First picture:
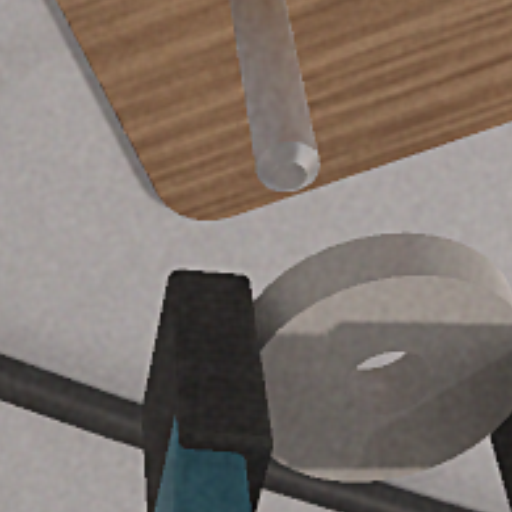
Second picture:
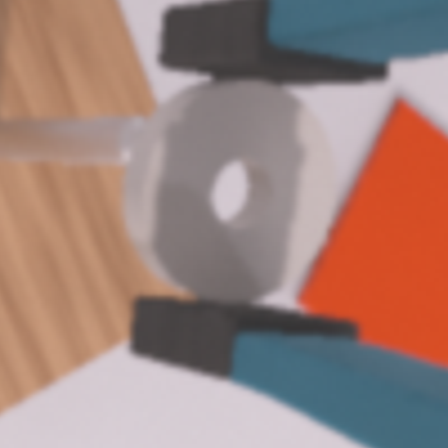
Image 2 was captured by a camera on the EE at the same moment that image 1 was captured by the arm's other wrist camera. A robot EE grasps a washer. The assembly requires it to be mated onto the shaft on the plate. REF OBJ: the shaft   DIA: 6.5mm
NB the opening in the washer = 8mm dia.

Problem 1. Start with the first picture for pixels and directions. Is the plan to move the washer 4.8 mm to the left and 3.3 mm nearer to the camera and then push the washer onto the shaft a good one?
Not yet. Swing the washer's back end 4 degrees to the left and 4 degrees nearer to the camera, pivoting on its leading end. Then make that move, and push it straight on.
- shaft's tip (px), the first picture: (289, 176)
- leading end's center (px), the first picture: (373, 337)
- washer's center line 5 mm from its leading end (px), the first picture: (387, 378)
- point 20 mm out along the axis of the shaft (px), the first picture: (315, 312)
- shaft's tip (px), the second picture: (145, 141)
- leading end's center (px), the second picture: (218, 188)
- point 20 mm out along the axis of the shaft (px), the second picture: (228, 142)
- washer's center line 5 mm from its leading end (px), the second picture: (240, 193)
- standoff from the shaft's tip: 21.2 mm
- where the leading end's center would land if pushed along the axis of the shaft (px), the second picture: (131, 182)
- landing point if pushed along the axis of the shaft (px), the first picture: (341, 192)
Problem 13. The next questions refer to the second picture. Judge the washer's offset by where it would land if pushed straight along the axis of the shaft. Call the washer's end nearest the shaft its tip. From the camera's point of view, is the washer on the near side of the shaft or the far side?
The near side.
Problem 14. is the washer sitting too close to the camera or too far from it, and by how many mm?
too close to the camera, 1.8 mm
